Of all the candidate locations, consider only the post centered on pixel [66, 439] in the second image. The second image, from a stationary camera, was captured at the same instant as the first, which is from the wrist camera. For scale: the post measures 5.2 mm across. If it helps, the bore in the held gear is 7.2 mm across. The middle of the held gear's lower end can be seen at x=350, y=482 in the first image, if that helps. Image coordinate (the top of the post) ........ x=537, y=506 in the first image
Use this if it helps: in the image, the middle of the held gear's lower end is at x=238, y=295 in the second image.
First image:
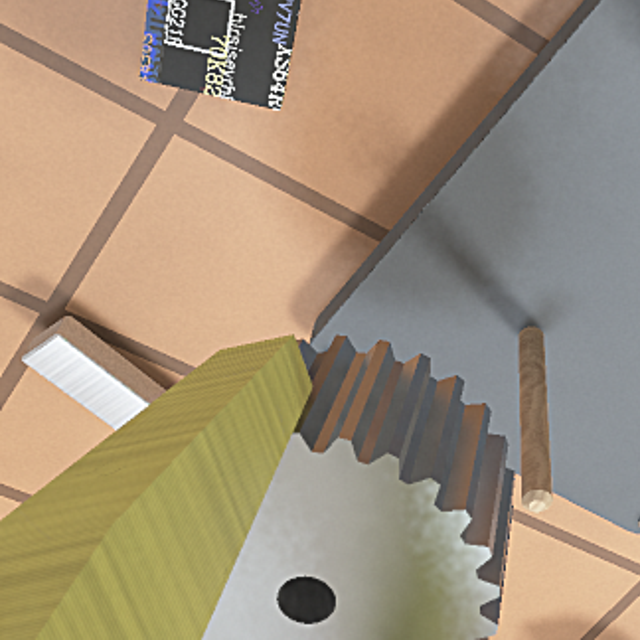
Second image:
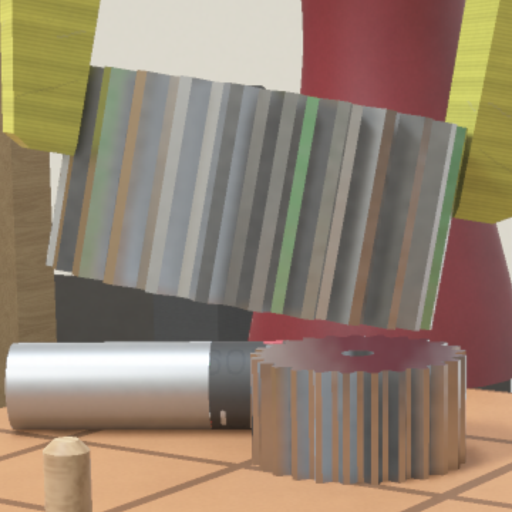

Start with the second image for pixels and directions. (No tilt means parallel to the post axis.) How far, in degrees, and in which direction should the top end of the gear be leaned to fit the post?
11° to the left
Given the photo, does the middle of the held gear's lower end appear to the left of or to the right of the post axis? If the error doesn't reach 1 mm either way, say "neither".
right
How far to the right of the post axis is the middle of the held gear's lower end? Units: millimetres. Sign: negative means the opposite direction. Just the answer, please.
20.1
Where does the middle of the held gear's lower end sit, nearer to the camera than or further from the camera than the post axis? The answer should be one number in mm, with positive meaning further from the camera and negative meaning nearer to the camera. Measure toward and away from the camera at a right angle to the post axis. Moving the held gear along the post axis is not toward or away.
26.2
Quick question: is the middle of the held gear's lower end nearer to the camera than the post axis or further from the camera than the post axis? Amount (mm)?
26.2 mm further
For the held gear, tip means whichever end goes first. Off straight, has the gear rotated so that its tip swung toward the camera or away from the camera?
Toward the camera
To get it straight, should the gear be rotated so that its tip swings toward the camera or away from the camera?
Away from the camera
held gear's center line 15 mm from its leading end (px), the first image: x=324, y=552
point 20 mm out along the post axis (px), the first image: x=541, y=610
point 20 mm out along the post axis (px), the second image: x=59, y=256
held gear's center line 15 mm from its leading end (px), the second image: x=259, y=171
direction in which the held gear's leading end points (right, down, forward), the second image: [-0.16, 0.98, 0.13]
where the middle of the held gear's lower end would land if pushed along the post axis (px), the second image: x=239, y=387
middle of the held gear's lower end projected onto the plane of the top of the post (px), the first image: x=360, y=426
